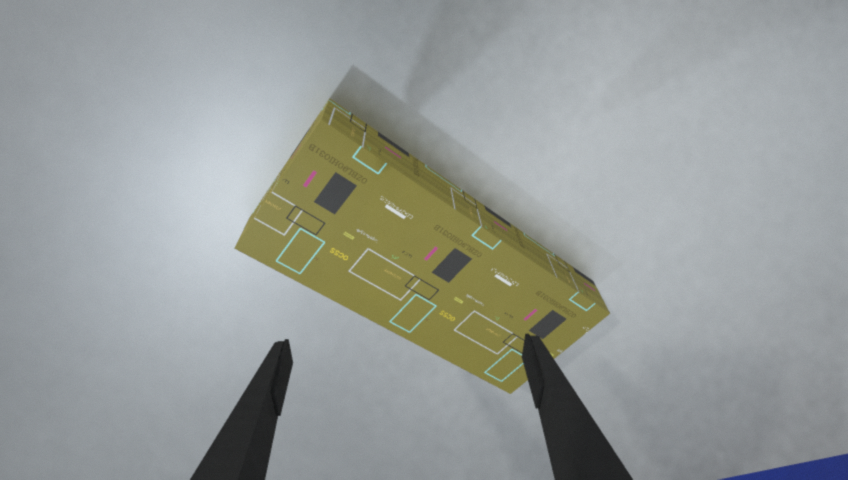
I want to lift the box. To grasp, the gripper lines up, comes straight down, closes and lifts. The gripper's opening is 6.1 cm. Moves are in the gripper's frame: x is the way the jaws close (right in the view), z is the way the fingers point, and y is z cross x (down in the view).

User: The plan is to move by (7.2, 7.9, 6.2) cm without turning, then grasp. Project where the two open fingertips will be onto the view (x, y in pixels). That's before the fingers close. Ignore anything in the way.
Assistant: (498, 371) and (630, 368)

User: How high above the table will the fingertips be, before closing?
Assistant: 1.7 cm

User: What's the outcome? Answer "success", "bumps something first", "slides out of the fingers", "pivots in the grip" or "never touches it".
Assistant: bumps something first
